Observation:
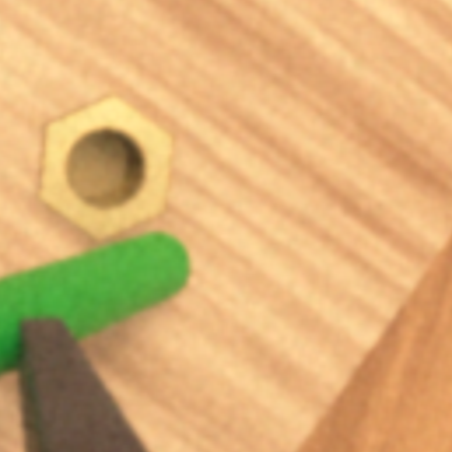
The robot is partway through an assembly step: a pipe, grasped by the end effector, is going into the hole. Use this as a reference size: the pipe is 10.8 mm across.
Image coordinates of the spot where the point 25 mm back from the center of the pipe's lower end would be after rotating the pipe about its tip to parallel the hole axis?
(181, 285)
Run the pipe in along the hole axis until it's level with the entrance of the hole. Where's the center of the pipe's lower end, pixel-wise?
(155, 264)
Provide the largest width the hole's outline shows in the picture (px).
77
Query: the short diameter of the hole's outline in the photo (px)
76
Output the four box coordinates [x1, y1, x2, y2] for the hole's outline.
[68, 129, 144, 206]
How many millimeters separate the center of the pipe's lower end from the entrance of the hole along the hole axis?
Unclear when looking along the axis: about 0 to 21 mm. A side view would help.
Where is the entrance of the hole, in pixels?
(106, 168)
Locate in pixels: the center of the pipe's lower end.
(157, 266)
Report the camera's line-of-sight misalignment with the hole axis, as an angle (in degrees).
7
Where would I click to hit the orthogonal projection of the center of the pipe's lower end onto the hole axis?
(108, 169)
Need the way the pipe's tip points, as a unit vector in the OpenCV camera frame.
[0.39, 0.02, 0.92]
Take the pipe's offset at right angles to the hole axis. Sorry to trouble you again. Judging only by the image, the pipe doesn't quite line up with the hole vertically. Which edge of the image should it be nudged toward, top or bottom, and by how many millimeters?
Top, 15.0 mm
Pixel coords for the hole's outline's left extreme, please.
(68, 168)
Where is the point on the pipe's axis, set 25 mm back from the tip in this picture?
(111, 283)
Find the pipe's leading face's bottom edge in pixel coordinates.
(157, 300)
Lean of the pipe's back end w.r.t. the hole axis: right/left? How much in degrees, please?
23 deg left
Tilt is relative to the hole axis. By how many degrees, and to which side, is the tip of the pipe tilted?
23° to the right
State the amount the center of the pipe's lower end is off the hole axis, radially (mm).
16.9
